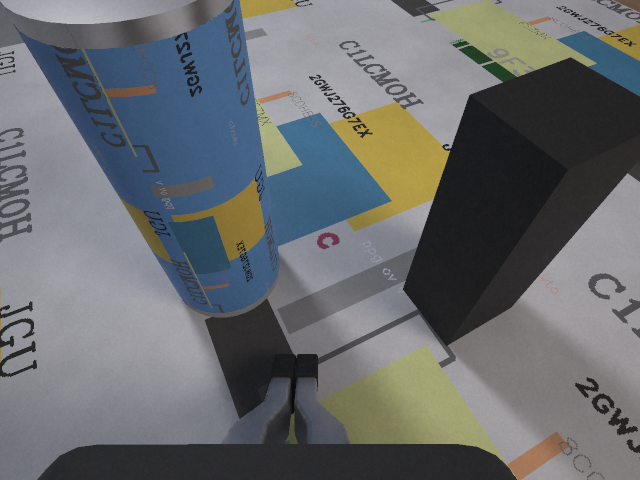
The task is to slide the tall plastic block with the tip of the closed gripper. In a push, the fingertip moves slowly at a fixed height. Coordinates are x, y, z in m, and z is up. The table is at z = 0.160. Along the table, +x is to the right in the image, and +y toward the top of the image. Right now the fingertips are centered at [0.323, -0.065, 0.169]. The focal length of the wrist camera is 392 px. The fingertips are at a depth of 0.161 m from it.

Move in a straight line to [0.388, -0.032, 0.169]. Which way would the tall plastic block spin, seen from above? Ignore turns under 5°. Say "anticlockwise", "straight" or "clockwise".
straight
